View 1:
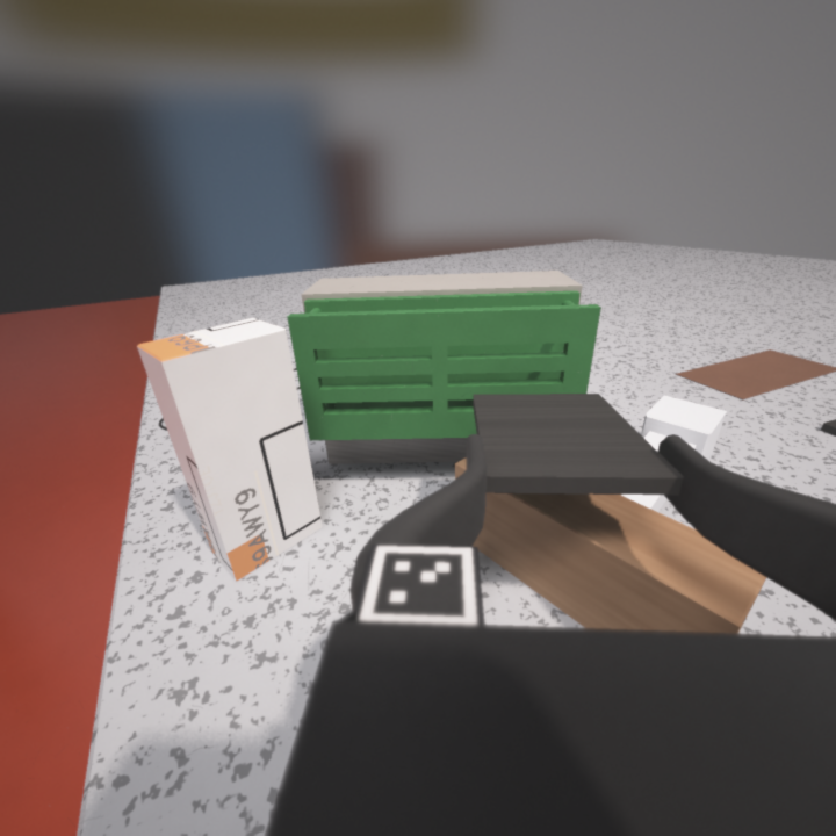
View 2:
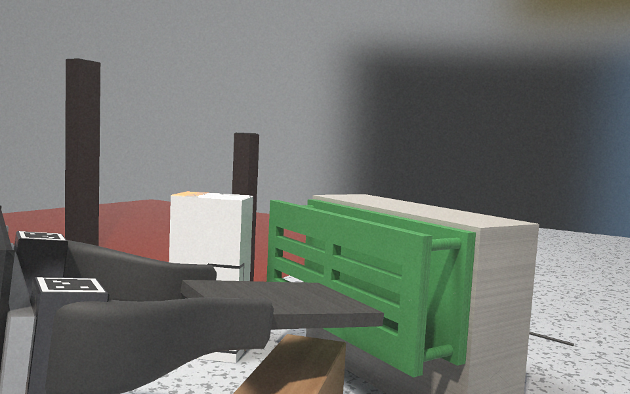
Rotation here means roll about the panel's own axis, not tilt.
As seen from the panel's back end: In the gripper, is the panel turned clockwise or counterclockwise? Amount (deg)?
0 deg

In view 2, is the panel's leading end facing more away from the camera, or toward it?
Away
